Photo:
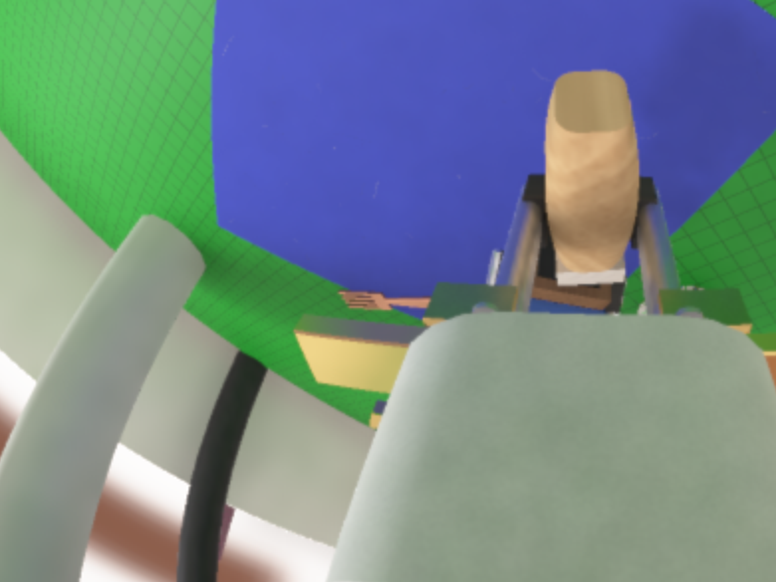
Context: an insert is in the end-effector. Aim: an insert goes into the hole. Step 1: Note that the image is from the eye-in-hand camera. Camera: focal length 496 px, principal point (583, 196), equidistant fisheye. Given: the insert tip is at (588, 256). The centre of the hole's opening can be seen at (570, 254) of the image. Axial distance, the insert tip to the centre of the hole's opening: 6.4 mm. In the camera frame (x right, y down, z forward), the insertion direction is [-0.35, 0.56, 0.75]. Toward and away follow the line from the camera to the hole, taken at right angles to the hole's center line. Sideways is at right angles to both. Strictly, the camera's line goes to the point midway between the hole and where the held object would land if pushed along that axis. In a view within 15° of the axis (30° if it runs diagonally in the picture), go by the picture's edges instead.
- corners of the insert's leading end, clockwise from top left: (557, 232), (615, 229), (621, 282), (559, 285)
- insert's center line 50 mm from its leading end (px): (590, 162)
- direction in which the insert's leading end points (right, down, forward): [0.00, 0.59, 0.81]
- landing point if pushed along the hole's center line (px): (582, 265)
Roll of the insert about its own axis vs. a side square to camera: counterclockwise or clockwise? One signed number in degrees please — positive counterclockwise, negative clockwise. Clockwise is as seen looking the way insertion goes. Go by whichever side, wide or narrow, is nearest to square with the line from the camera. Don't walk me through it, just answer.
5
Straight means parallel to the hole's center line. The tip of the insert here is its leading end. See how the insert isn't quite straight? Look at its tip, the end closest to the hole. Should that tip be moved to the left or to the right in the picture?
Left
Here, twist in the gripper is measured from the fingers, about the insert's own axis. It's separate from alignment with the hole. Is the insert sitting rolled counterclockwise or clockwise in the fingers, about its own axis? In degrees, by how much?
counterclockwise, 5°
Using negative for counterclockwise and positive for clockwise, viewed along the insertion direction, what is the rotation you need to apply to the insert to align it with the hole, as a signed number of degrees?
+5°
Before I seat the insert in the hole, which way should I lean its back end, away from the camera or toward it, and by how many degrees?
Away from the camera, by 12 degrees.
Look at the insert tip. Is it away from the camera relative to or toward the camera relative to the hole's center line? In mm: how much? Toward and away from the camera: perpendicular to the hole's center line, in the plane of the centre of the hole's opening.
toward, 1.0 mm
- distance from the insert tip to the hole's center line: 5.7 mm
